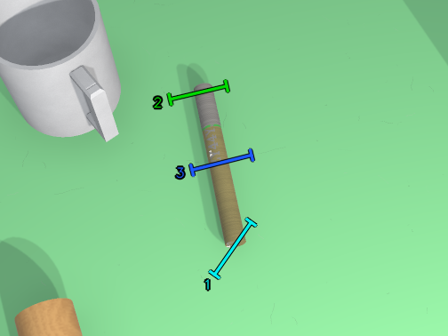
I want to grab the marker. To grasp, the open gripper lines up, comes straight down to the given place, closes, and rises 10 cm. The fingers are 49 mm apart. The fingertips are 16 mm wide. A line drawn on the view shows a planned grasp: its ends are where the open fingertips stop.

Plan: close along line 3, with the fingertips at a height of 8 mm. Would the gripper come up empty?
No
